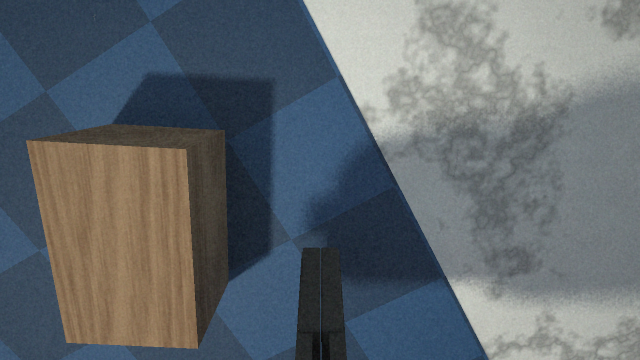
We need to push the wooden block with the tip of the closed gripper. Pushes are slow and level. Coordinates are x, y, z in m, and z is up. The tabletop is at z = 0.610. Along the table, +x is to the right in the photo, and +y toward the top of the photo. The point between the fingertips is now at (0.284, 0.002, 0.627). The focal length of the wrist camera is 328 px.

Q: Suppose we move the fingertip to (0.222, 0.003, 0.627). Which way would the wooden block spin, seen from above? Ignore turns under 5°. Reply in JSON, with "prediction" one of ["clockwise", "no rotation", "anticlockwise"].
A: {"prediction": "clockwise"}

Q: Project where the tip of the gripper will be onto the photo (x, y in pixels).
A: (161, 264)

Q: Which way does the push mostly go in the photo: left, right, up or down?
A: left

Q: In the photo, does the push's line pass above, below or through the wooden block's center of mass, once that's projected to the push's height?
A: Below it

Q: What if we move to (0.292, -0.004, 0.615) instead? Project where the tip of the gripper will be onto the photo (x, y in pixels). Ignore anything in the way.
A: (340, 263)

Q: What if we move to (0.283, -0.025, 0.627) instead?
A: (318, 324)
